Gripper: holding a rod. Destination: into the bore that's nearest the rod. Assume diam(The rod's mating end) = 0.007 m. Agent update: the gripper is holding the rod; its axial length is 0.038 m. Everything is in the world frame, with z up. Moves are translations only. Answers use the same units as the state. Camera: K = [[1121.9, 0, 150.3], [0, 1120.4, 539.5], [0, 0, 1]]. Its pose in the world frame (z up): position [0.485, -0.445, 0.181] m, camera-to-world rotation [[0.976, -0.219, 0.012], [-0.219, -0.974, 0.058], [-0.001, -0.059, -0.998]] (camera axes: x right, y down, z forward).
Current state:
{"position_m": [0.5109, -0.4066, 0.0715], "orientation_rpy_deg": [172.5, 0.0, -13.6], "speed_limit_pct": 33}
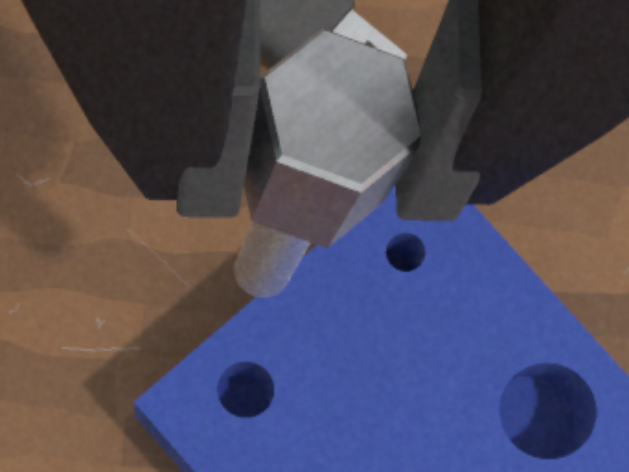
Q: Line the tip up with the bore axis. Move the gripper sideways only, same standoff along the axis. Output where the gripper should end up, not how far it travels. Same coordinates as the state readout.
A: [0.5096, -0.4151, 0.0715]
